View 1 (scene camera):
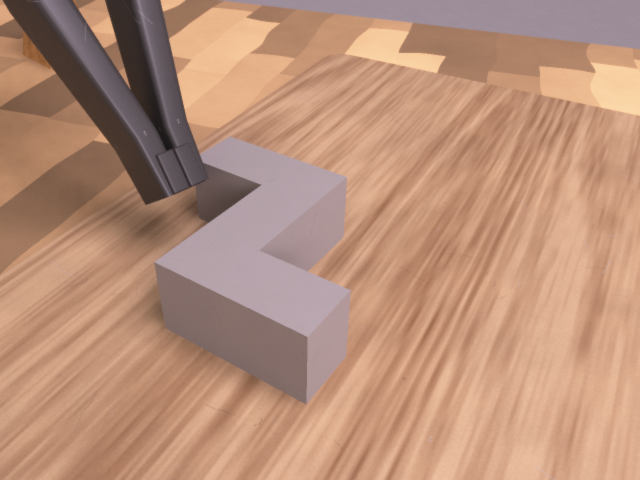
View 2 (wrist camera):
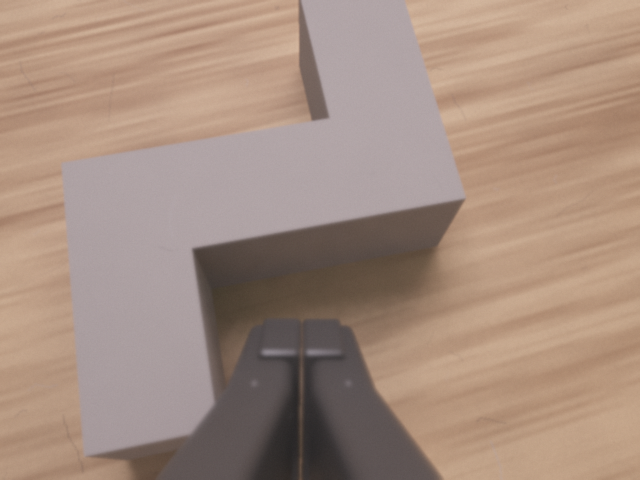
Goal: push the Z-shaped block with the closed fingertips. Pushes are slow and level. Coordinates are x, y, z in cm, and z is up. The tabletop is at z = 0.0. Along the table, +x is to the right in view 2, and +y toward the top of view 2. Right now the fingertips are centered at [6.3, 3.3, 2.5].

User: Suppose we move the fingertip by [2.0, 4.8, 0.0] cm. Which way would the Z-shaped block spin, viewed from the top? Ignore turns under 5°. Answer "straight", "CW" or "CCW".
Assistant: CCW

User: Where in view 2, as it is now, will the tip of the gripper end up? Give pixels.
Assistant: [391, 167]

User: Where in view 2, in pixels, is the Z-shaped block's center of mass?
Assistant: [267, 208]

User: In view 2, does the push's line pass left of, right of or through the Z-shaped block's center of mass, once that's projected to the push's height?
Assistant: Right of it

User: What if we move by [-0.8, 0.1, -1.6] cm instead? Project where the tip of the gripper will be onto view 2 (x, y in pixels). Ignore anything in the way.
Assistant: [263, 383]

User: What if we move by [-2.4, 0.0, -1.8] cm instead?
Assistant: [196, 389]
